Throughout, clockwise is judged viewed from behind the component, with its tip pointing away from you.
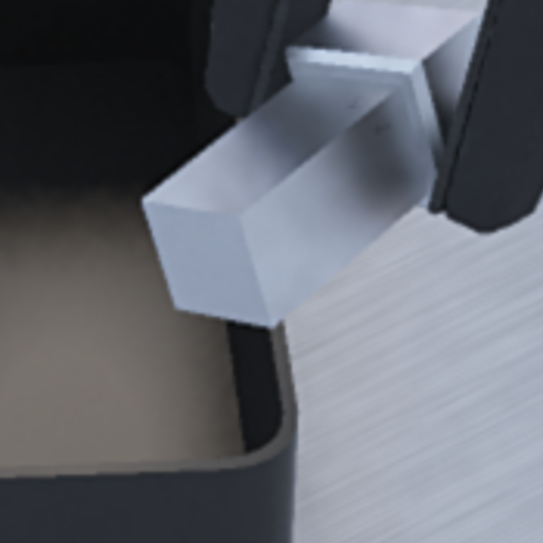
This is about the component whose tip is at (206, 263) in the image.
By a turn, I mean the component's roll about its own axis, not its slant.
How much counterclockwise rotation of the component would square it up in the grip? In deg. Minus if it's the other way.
20
